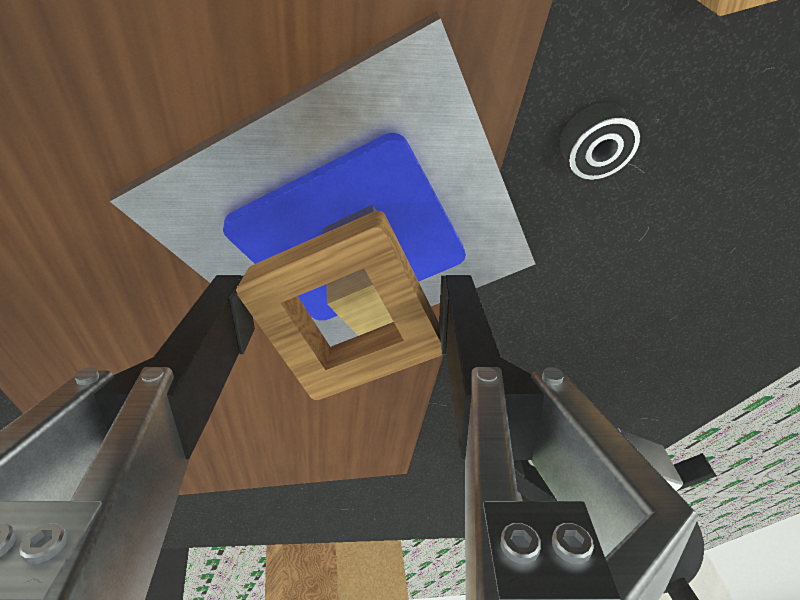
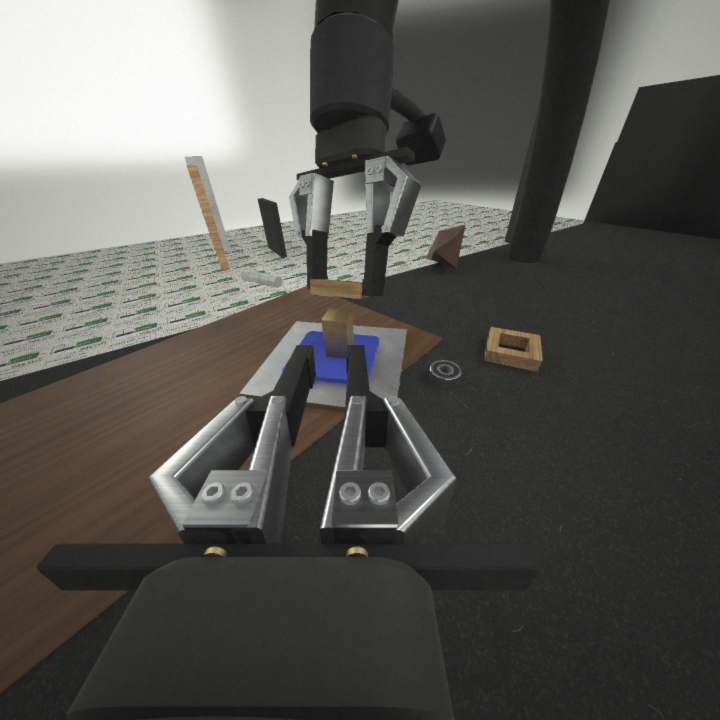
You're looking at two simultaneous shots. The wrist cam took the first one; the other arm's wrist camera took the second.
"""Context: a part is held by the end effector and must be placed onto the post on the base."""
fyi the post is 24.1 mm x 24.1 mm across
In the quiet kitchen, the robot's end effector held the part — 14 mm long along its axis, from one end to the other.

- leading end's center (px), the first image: (347, 300)
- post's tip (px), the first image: (370, 309)
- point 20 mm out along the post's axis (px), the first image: (376, 352)
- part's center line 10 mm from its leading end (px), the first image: (344, 316)
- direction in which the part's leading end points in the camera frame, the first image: [0.00, -0.50, 0.87]
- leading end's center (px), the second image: (342, 295)
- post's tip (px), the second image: (337, 314)
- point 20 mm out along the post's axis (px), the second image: (335, 295)
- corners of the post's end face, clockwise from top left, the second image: (328, 308), (352, 309), (346, 321), (321, 320)
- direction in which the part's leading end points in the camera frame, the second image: [-0.06, 0.96, 0.28]
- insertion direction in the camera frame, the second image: [0.04, 0.81, 0.59]
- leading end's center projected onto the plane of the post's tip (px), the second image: (343, 305)
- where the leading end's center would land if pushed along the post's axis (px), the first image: (345, 277)
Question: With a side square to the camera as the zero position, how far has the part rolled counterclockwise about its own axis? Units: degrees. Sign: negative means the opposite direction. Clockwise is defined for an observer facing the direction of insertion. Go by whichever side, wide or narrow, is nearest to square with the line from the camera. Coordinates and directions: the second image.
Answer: -17
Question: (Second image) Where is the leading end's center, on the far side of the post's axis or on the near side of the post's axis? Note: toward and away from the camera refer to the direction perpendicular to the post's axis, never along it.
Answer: far side
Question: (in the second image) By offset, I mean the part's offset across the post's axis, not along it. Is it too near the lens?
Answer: No
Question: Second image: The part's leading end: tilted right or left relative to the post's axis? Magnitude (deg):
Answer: left, 7°
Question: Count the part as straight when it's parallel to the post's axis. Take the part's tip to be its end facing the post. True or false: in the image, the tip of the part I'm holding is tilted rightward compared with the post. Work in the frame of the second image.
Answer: False
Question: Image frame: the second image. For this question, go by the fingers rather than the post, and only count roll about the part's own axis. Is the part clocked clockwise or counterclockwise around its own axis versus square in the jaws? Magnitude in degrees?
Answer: counterclockwise, 25°
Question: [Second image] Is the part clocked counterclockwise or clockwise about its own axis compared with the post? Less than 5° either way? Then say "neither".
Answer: neither
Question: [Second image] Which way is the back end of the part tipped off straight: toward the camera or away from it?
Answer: The back end is tipped away from the camera.
